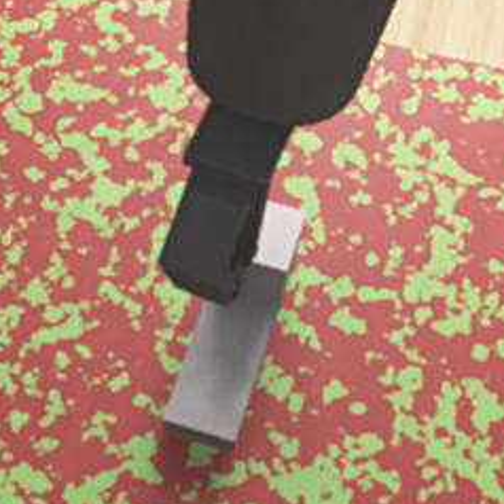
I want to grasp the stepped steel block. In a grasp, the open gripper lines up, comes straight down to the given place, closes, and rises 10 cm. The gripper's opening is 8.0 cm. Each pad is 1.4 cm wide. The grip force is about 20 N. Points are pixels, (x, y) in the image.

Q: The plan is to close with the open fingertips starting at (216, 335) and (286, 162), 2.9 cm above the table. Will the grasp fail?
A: No
